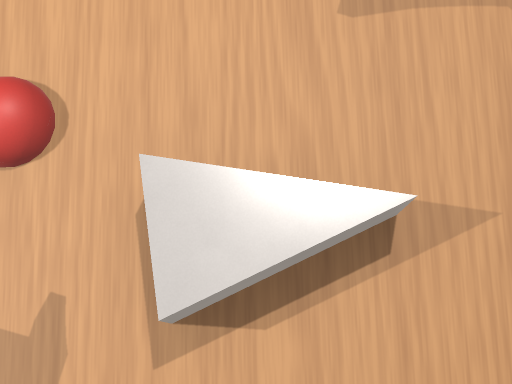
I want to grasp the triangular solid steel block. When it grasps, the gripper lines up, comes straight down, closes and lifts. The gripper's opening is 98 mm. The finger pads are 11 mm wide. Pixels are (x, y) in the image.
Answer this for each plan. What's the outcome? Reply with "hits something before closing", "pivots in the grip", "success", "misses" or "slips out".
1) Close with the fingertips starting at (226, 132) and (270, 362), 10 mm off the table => success
